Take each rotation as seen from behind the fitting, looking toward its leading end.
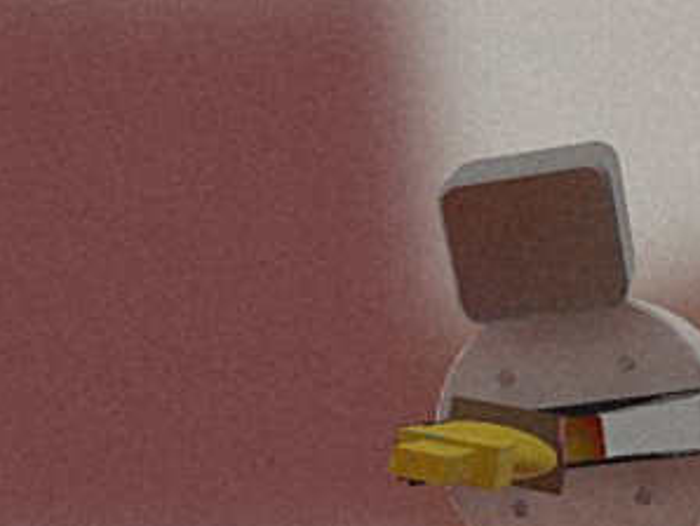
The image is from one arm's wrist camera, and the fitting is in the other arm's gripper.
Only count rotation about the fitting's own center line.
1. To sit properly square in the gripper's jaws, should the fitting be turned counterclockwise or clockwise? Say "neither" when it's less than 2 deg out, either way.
clockwise
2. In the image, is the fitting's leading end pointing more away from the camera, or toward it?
toward
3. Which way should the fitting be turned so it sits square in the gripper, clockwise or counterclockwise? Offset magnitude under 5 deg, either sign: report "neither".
clockwise
